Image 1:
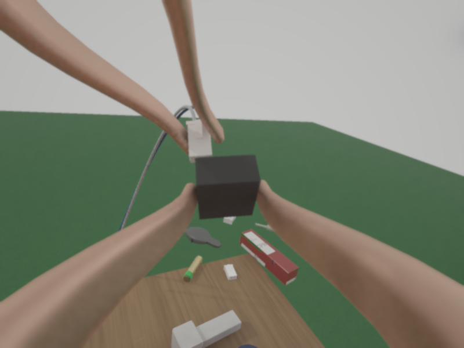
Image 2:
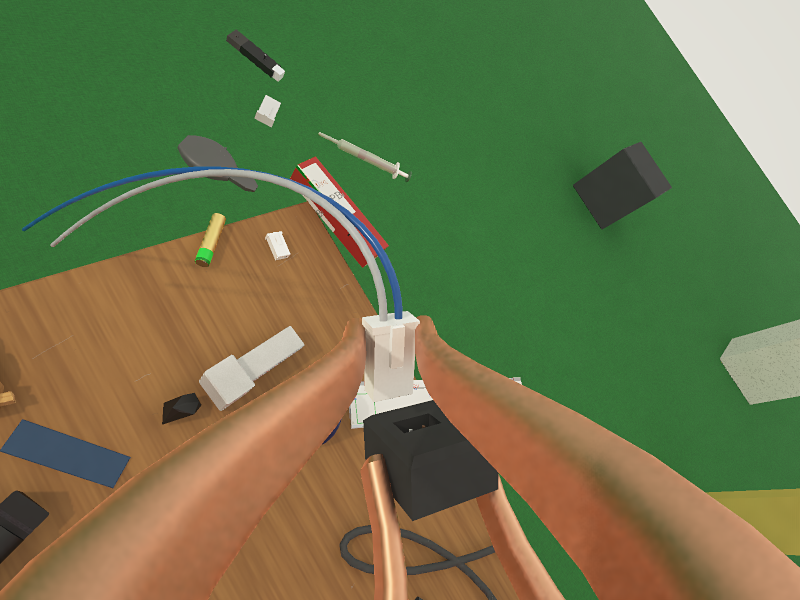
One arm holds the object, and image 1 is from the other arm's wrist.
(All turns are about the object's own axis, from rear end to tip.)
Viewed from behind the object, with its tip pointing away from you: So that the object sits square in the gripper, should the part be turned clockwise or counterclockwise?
clockwise

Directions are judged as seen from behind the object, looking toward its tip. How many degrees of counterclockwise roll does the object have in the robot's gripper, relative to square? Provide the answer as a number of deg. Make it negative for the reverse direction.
22.9

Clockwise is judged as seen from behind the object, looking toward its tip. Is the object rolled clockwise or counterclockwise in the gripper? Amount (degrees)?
counterclockwise, 22.9°

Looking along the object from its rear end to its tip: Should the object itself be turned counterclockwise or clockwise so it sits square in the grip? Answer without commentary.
clockwise

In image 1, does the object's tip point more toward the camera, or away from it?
toward

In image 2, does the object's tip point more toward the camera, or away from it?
away
